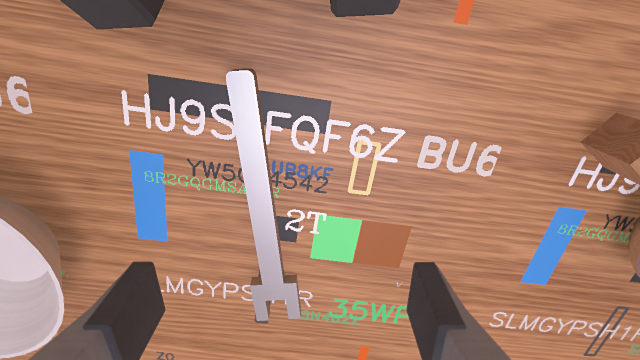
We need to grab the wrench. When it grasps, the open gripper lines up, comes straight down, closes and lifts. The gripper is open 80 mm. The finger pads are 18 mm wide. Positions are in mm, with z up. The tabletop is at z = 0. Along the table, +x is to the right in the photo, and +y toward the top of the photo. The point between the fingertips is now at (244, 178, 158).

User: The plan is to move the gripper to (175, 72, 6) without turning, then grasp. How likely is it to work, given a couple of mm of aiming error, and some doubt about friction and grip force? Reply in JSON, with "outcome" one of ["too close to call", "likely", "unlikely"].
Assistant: {"outcome": "unlikely"}
